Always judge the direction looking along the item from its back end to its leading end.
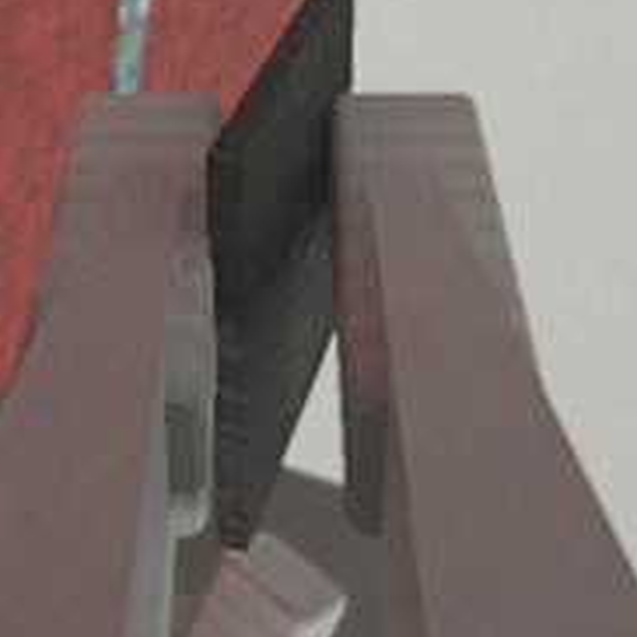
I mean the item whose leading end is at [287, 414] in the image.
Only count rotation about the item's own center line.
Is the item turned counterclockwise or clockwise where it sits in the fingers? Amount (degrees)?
Clockwise, 18.5°
